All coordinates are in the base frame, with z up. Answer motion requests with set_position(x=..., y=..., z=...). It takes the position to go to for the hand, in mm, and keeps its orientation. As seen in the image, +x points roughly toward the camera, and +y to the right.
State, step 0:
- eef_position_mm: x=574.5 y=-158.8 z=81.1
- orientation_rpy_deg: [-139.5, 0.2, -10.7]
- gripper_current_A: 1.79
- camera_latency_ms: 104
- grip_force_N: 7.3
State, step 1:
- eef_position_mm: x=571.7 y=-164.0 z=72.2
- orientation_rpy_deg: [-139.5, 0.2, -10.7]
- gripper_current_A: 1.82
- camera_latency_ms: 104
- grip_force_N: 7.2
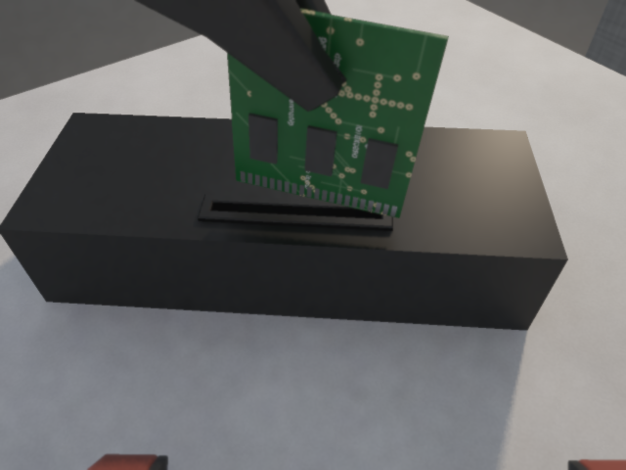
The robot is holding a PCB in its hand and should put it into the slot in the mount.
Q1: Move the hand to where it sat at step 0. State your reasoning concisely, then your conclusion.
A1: Now at x=571.7 y=-164.0 z=72.2
Move by x=2.8 y=5.2 z=8.9
x: 571.7 + 2.8 = 574.5
y: -164.0 + 5.2 = -158.8
z: 72.2 + 8.9 = 81.1
Final answer: set_position(x=574.5, y=-158.8, z=81.1)
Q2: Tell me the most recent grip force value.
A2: 7.2 N
